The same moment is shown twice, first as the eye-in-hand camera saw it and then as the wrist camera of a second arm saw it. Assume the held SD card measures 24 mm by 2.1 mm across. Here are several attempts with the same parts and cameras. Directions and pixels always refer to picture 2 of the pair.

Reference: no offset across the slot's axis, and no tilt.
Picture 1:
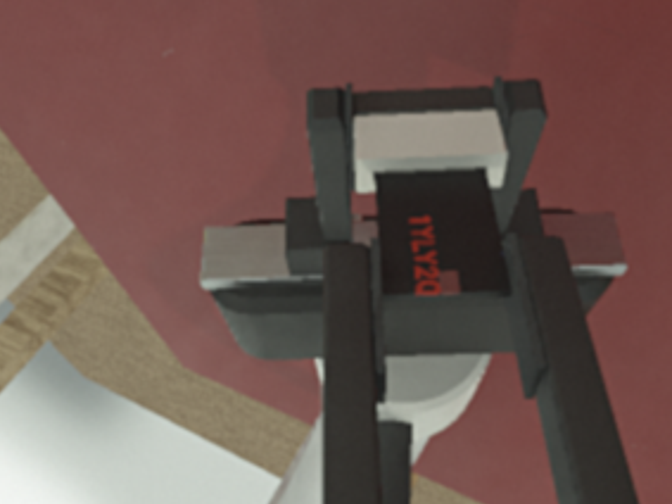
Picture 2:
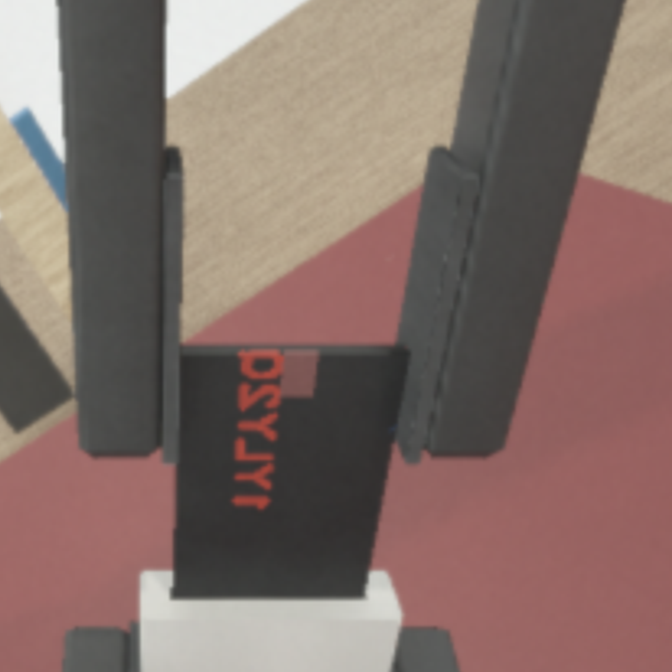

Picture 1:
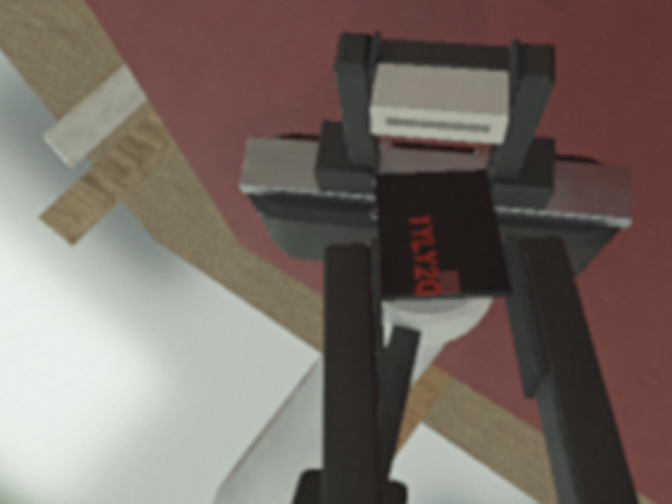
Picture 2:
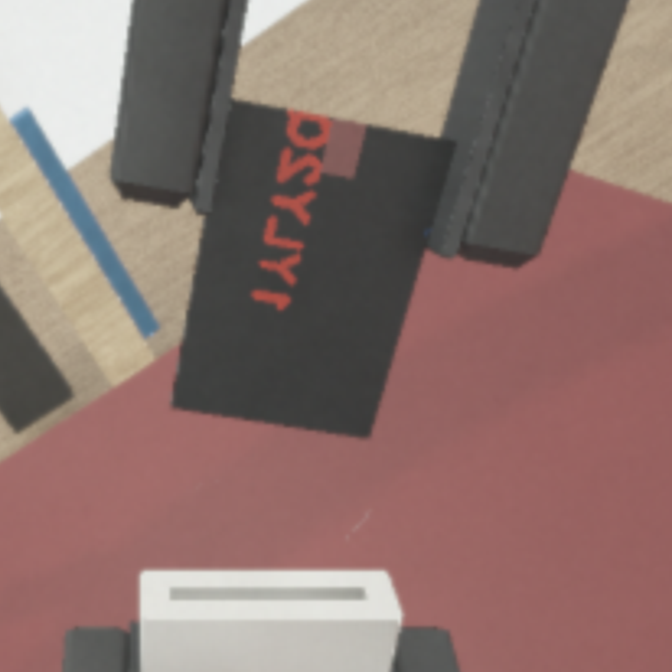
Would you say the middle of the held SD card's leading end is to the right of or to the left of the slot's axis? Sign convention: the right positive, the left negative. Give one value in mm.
-2

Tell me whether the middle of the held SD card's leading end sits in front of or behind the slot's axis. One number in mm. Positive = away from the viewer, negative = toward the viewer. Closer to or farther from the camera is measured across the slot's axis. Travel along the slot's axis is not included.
7

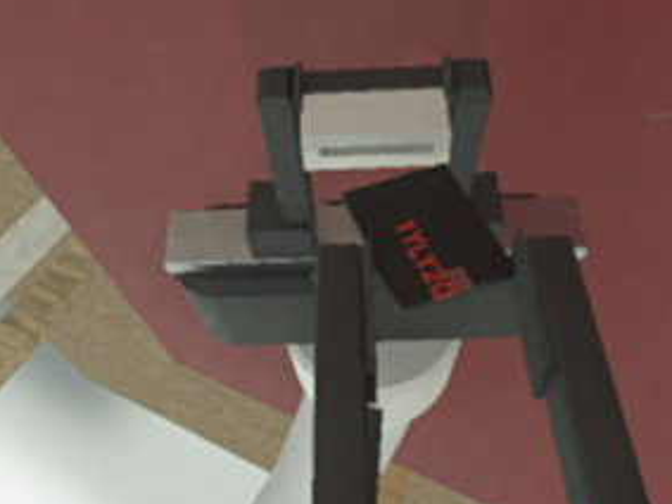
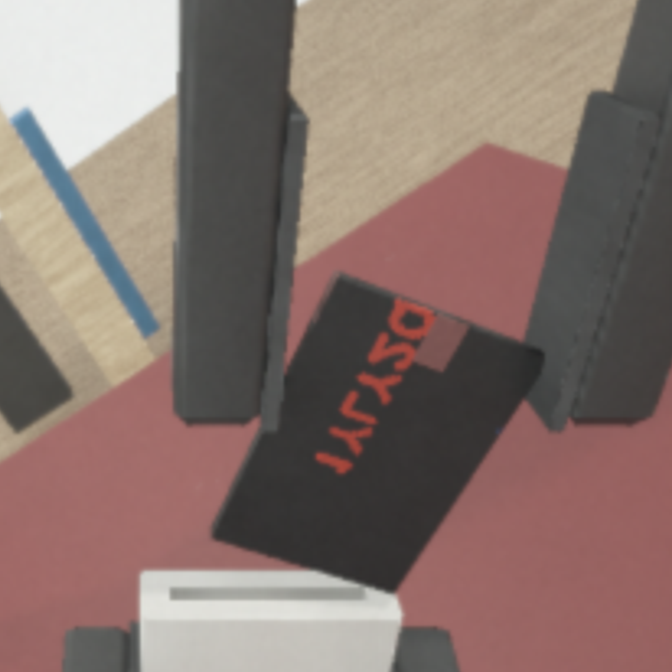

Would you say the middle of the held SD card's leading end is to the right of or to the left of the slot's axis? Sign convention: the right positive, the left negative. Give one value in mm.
4

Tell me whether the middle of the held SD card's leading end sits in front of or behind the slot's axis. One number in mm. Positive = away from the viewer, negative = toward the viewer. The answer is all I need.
-2

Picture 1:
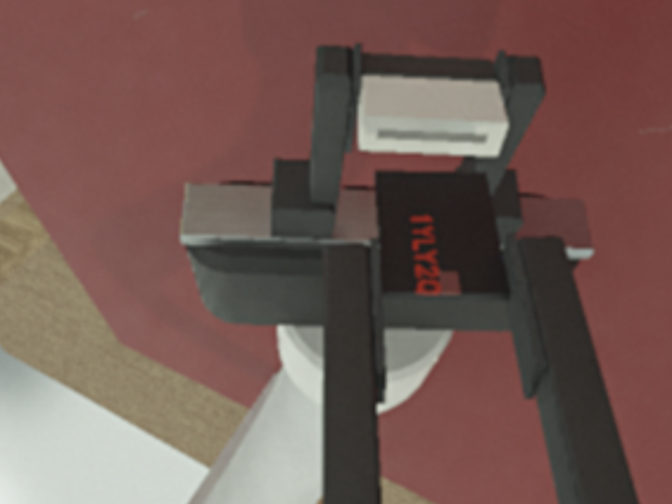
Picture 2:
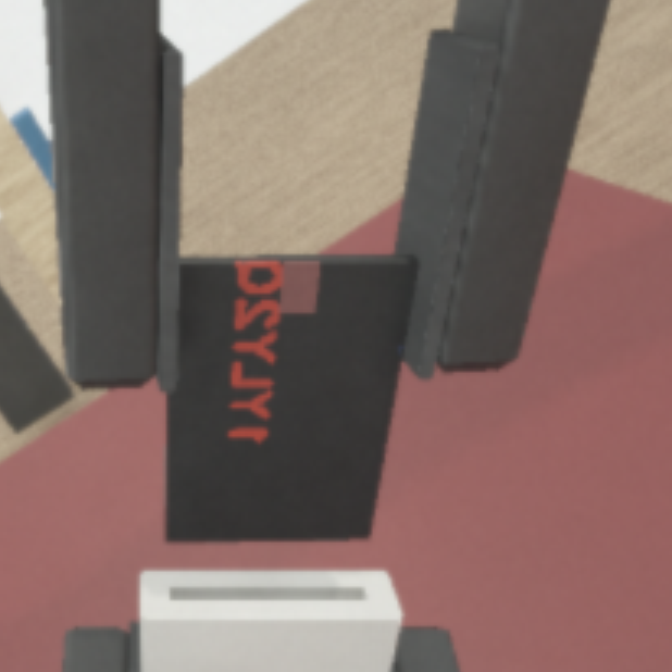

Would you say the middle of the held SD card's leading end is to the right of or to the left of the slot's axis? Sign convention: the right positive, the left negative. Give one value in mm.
-1

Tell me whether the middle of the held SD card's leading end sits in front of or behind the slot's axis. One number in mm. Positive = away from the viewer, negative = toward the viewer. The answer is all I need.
-2

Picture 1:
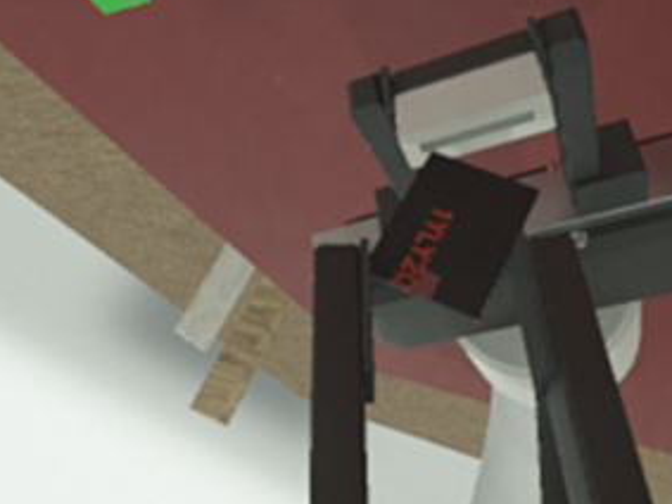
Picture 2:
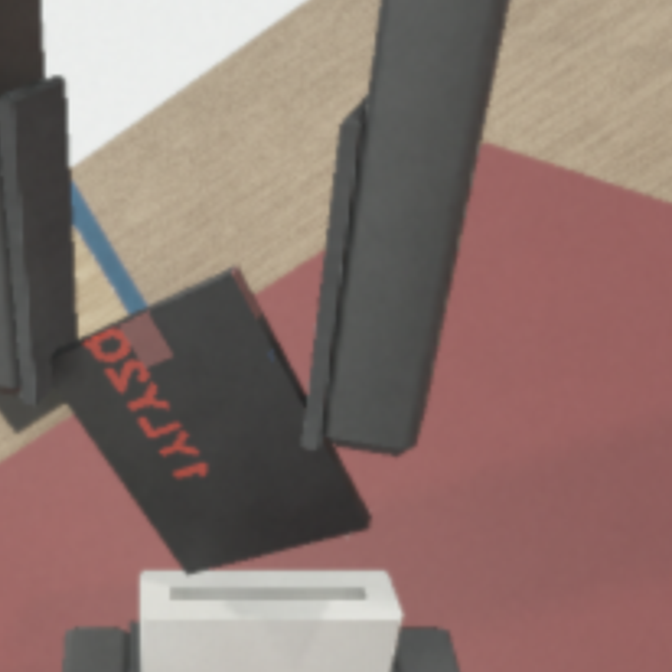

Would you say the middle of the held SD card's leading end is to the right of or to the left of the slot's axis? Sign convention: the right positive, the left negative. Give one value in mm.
0

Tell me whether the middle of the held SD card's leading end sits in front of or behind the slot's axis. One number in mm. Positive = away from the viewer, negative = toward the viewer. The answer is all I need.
-3

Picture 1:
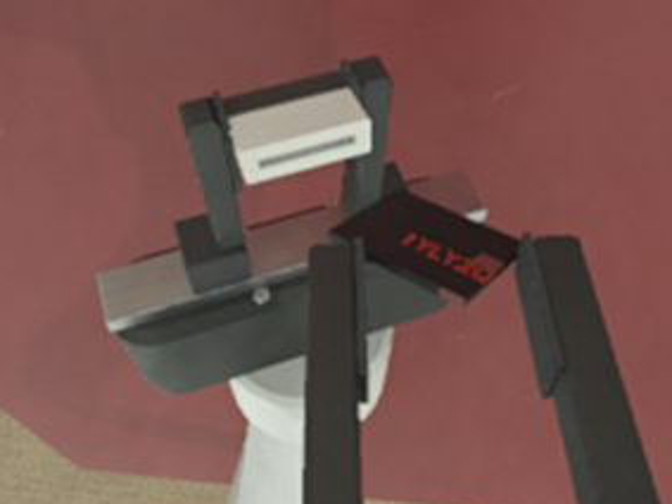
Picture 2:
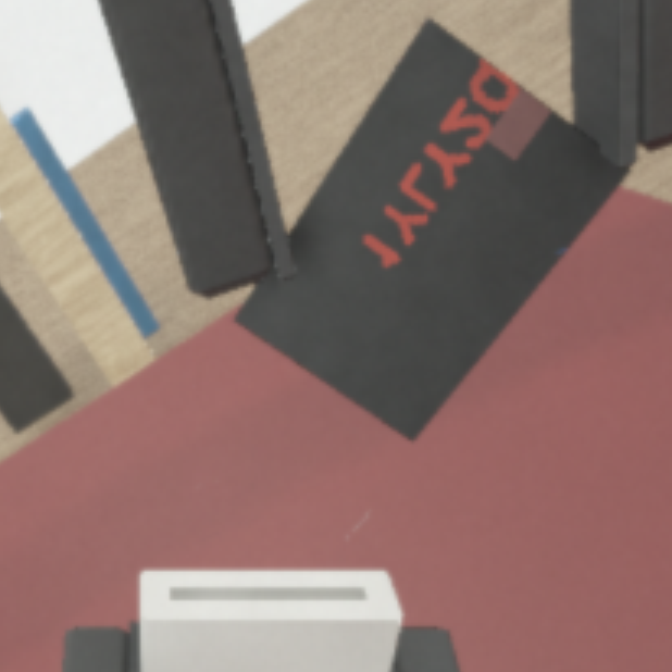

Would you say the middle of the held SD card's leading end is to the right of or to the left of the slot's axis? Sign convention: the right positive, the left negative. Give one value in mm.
4

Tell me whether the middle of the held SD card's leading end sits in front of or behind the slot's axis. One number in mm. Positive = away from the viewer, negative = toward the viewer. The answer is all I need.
4
